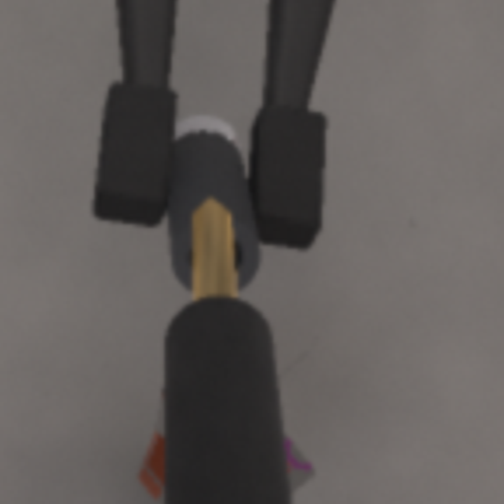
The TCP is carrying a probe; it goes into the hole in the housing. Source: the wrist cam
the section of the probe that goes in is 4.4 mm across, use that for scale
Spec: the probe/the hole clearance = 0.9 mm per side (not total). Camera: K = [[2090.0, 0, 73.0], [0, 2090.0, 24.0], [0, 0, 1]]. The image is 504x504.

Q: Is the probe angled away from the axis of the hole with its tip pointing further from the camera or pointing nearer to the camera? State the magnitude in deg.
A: further, 2.9°
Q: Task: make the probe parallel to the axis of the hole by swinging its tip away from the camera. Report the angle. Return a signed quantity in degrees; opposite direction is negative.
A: -2.9
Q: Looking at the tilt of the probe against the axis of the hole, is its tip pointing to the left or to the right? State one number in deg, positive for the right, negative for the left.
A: +1.7
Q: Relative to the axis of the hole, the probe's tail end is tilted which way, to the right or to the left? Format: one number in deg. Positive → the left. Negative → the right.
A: +1.7
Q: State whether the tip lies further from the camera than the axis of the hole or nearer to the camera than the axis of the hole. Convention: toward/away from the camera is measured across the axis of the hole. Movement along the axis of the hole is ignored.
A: nearer
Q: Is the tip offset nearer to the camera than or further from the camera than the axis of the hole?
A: nearer
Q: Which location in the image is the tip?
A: (210,200)
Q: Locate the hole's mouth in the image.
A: (215,257)
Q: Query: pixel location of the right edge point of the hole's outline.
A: (241,253)
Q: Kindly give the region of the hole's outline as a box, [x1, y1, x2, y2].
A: [190, 233, 241, 280]
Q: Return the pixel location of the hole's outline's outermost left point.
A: (190,260)
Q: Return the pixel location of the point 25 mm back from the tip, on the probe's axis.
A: (215,284)
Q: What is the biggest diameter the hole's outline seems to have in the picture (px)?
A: 52 px
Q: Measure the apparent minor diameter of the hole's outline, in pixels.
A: 47 px
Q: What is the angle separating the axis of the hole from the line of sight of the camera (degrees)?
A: 25.4°
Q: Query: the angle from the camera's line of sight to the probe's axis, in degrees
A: 21.0°
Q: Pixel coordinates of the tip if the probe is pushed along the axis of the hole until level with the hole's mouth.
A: (209,191)
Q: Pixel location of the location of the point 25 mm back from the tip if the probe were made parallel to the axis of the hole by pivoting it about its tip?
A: (224,294)
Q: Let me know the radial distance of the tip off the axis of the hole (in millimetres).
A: 8.7 mm
